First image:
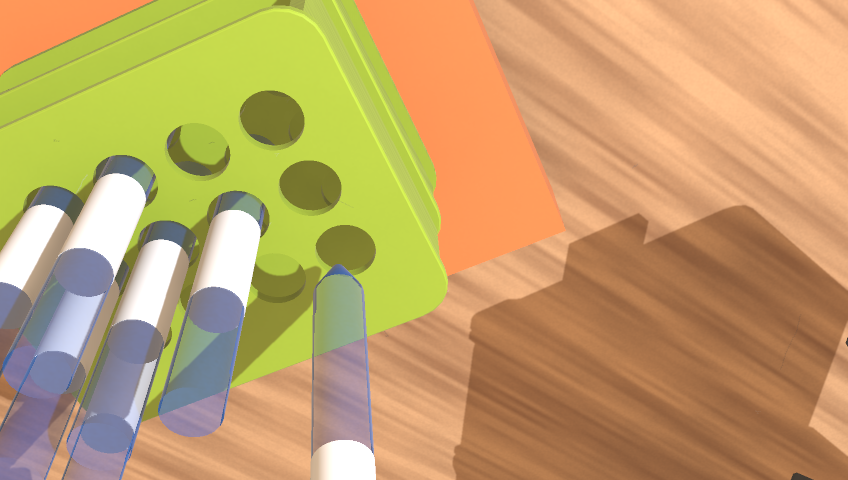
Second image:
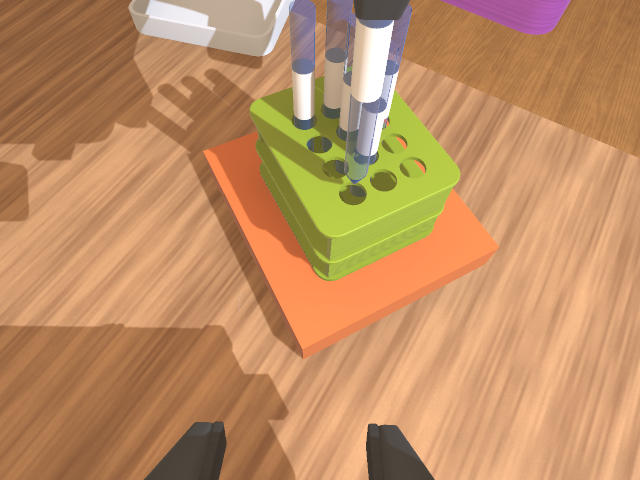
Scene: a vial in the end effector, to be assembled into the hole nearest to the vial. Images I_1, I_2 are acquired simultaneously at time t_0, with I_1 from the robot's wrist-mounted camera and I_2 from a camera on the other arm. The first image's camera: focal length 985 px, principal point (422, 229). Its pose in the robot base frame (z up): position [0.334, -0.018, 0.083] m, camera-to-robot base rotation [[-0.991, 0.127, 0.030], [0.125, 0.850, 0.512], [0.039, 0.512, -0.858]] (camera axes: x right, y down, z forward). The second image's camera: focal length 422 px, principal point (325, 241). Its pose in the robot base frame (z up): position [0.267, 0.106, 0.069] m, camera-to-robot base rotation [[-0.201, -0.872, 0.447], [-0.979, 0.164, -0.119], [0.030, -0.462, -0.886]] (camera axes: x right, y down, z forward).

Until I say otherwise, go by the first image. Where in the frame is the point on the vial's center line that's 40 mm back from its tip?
(342, 433)

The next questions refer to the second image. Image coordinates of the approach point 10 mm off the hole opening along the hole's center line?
(355, 177)

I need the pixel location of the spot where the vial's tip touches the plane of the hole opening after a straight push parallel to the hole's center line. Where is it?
(353, 191)

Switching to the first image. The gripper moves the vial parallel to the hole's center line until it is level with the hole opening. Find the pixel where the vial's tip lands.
(339, 250)

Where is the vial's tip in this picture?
(338, 269)

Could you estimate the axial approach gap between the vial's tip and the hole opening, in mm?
6.2 mm

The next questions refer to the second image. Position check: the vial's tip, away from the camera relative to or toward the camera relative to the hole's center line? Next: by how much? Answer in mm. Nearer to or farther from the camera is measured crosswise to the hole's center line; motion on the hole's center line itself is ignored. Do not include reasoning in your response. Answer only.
Away, 1.1 mm

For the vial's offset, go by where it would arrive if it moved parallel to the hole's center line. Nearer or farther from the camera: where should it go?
nearer

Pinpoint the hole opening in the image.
(352, 193)

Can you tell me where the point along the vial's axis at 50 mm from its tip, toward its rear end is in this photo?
(367, 78)

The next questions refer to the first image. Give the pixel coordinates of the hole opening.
(345, 251)

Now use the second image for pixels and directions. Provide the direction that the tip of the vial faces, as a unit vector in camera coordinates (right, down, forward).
[-0.01, 0.42, 0.91]

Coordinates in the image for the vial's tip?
(354, 181)

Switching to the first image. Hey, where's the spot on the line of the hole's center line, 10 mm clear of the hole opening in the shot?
(343, 282)

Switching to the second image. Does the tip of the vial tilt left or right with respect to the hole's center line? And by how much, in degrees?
Right, 1 degree

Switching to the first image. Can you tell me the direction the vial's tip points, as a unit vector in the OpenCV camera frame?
[-0.09, -0.53, 0.84]

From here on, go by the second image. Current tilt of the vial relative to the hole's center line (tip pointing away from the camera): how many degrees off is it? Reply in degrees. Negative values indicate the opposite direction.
+3

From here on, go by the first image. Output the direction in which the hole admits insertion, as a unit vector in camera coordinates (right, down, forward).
[-0.04, -0.51, 0.86]
